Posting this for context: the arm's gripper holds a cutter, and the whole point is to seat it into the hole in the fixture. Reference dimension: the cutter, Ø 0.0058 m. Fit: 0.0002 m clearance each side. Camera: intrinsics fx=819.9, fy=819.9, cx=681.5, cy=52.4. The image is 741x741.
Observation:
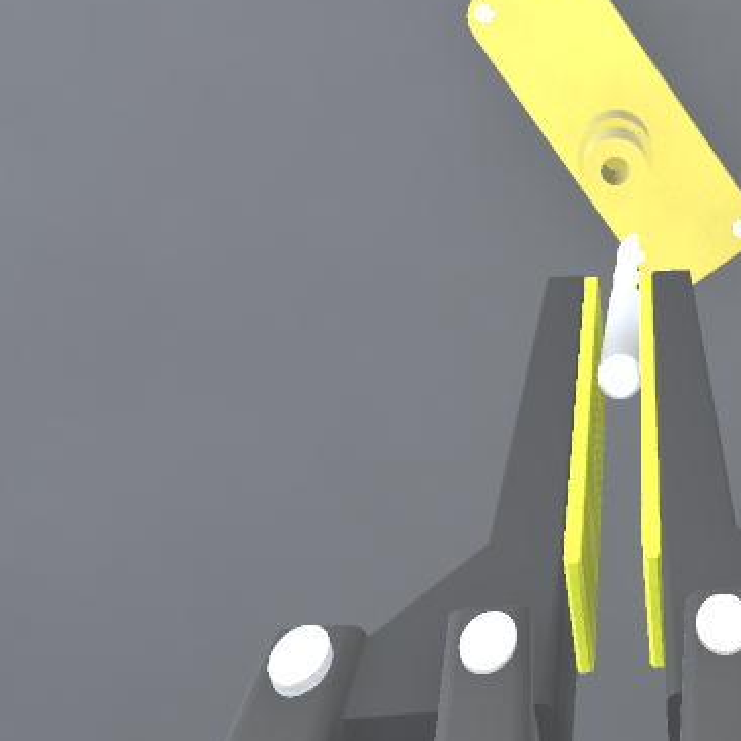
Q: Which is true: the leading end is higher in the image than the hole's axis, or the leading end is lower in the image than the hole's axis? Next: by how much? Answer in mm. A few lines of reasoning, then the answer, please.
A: Leading end at (632, 246), hole at (615, 171)
Gap along the axis ≈ 3.4 mm
Pushed straight in, it lands at (631, 242)
Its miss has a component of 71.4 px down in the image
Scale that way ≈ 4.62 px/mm
Offset = 71.4 / 4.62 = 15.5 mm
Answer: Lower, 15.5 mm
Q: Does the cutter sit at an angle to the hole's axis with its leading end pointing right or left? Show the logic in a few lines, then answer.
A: Leading end at (632, 246)
50 mm back along its center line: (624, 327)
If it were straight, that would be at (638, 341)
The difference has a component of 13.5 px left
At about 6.69 px/mm, that's 13.5 / 6.69 = 2.0 mm
Its tail end leans asin(2.0 / 50) = 2° that way, so its leading end points right
Answer: Right
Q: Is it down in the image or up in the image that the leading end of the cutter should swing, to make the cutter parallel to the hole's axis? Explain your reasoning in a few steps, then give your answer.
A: Leading end at (632, 246)
50 mm back along its center line: (624, 327)
If it were straight, that would be at (638, 341)
The difference has a component of 14.4 px up in the image
At about 6.55 px/mm, that's 14.4 / 6.55 = 2.2 mm
Its tail end leans asin(2.2 / 50) = 3° that way, so its leading end points down in the image
Answer: Up
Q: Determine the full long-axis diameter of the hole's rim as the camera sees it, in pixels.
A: 29 px
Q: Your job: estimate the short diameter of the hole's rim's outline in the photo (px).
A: 28 px
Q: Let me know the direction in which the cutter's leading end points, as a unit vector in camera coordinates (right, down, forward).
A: [-0.04, -0.01, 1.00]
